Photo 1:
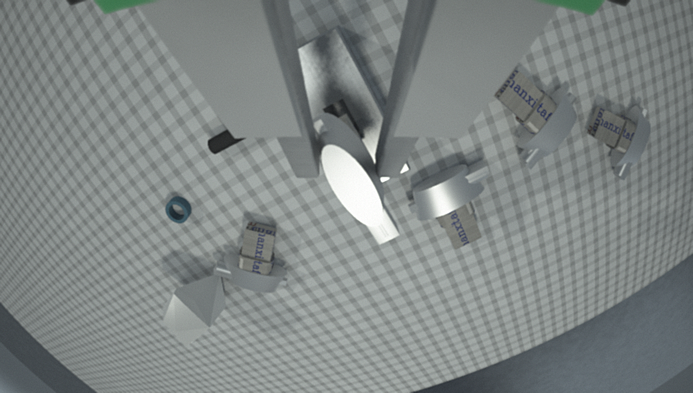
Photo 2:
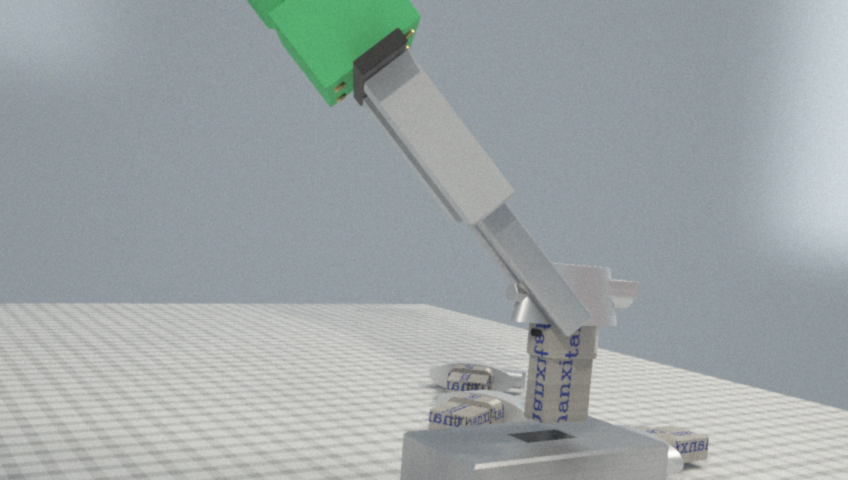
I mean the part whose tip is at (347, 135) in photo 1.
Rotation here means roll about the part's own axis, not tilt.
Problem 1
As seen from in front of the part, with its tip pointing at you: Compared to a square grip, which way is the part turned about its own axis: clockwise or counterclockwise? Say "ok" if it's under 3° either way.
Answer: Clockwise
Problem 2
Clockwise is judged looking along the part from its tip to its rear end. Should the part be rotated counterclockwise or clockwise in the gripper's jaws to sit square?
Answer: Counterclockwise
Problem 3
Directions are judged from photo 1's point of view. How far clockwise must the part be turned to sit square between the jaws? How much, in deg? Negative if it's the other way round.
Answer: 29.8
